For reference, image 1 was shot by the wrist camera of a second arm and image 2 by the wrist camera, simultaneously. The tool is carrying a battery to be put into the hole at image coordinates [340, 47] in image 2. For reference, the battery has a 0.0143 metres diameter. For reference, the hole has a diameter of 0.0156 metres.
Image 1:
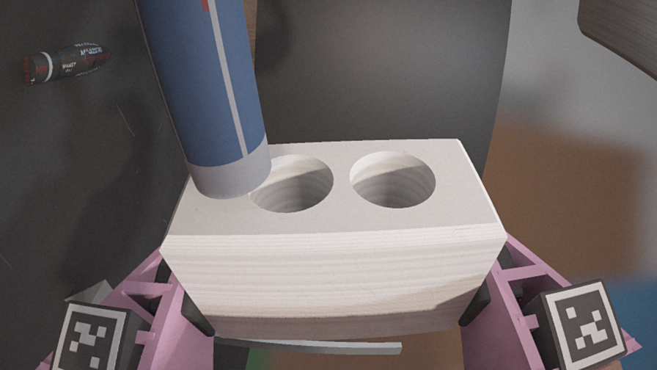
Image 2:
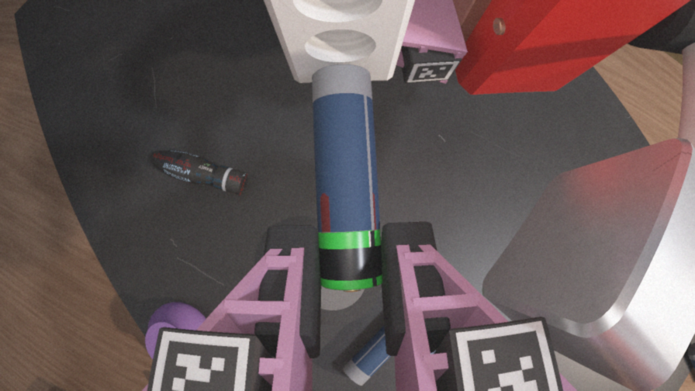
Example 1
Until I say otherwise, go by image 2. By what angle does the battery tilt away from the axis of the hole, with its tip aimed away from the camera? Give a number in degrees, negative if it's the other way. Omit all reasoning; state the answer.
-1
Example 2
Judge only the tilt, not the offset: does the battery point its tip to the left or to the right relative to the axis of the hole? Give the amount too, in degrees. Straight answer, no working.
left, 1 degree
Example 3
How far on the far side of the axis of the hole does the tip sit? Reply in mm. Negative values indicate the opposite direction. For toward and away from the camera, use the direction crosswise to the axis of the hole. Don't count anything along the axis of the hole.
10.0
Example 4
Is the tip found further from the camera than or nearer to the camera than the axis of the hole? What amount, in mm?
further, 10.0 mm
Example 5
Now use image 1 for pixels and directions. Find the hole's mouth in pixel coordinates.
(289, 180)
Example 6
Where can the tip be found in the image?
(232, 172)
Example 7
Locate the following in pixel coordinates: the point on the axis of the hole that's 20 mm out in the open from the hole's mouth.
(275, 75)
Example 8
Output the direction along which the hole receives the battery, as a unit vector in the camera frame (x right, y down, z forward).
[0.04, 0.74, 0.67]
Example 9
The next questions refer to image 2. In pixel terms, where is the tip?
(341, 75)
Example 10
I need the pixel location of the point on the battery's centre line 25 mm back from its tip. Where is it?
(346, 176)
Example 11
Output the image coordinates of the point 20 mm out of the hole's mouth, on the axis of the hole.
(342, 133)
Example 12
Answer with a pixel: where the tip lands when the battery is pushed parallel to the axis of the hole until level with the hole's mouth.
(340, 66)
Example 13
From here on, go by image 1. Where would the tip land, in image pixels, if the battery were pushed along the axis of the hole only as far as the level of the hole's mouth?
(235, 182)
